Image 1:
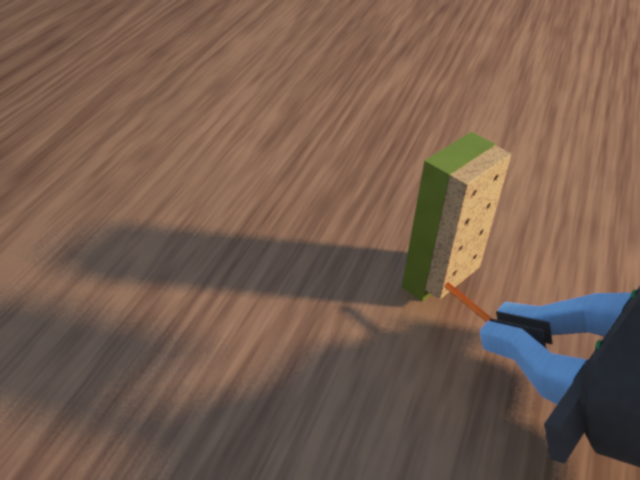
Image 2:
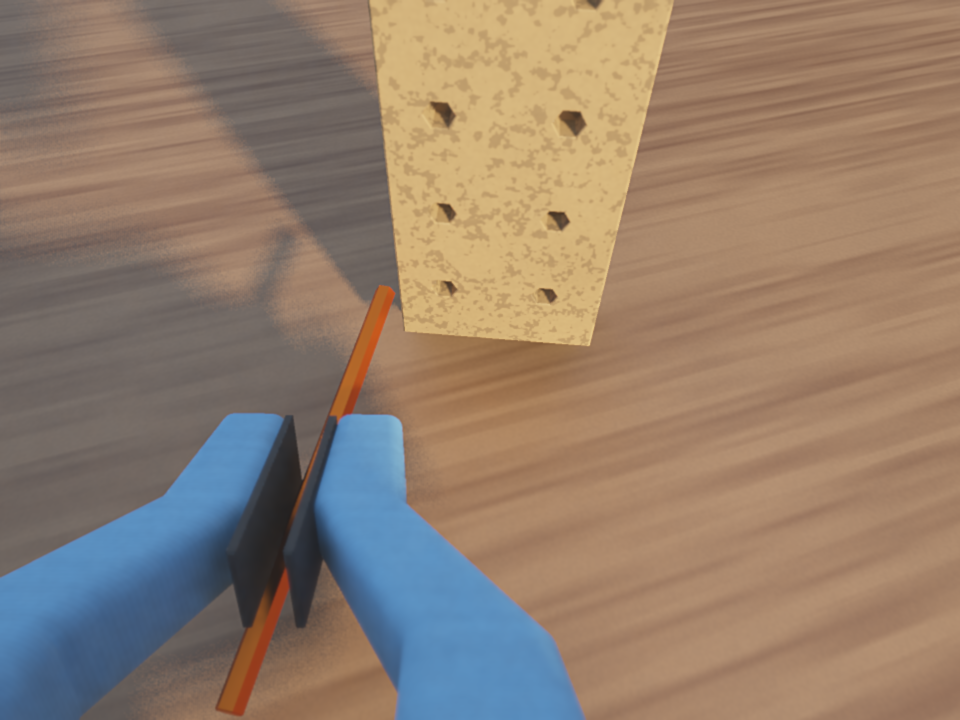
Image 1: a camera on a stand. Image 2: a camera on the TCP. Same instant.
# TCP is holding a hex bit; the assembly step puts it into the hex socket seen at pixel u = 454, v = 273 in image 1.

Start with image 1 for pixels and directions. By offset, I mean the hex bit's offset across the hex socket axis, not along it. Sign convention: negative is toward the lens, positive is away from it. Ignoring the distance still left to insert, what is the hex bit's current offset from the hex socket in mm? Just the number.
-7.0
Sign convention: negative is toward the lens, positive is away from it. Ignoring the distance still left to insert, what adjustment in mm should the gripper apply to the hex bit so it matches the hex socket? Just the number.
7.0
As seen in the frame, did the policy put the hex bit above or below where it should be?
Below
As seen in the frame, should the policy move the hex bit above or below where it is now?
Above
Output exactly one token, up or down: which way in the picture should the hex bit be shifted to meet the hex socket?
up
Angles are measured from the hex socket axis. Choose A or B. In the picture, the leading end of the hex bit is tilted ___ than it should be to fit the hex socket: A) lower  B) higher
B
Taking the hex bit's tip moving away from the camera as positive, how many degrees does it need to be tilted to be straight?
-3°
